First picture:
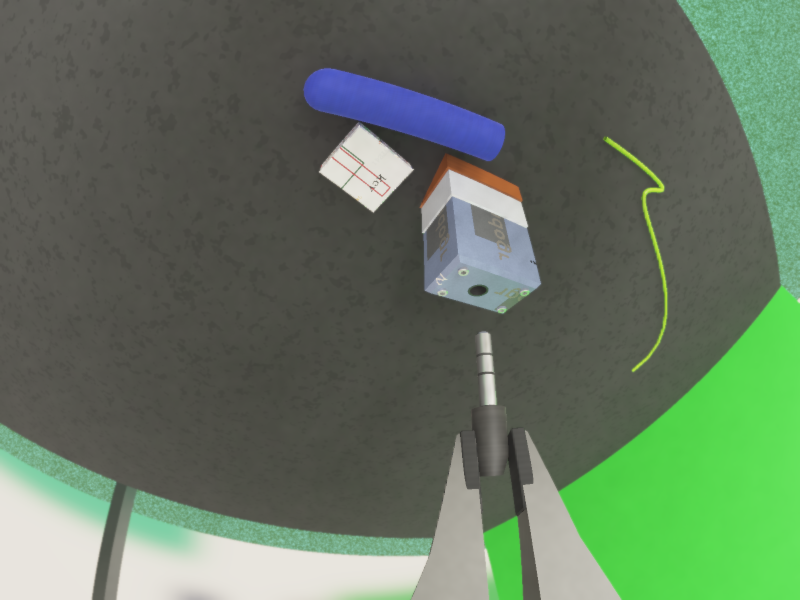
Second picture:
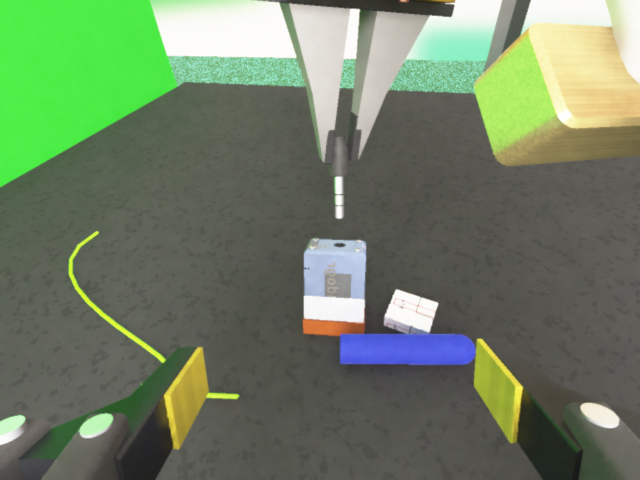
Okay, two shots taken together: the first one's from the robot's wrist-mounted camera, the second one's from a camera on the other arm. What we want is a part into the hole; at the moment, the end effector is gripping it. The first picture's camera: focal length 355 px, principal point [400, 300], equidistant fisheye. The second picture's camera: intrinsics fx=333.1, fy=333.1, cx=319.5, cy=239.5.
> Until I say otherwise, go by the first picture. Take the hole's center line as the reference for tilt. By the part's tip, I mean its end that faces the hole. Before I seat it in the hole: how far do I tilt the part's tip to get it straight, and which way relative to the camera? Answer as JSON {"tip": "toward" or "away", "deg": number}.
{"tip": "away", "deg": 4}
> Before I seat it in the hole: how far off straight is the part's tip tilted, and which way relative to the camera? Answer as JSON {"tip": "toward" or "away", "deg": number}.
{"tip": "toward", "deg": 4}
